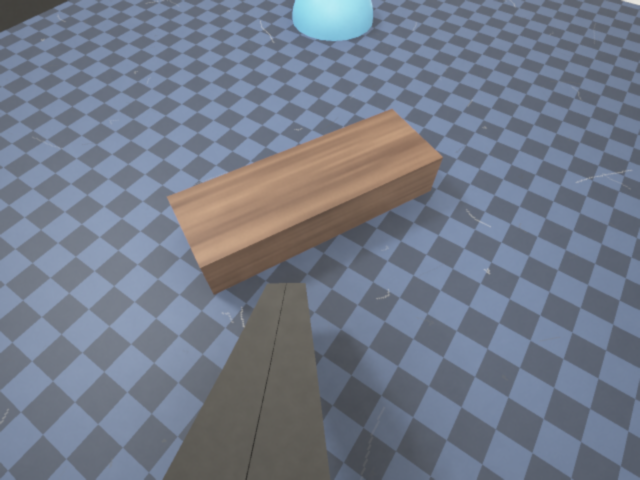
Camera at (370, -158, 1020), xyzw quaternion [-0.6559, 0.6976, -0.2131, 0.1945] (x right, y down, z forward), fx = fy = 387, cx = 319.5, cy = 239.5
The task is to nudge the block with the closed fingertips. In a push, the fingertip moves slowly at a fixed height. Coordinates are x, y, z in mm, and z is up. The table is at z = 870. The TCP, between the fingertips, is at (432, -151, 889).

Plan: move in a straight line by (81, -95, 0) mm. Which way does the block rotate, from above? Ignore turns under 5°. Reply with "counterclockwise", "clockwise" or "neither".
neither
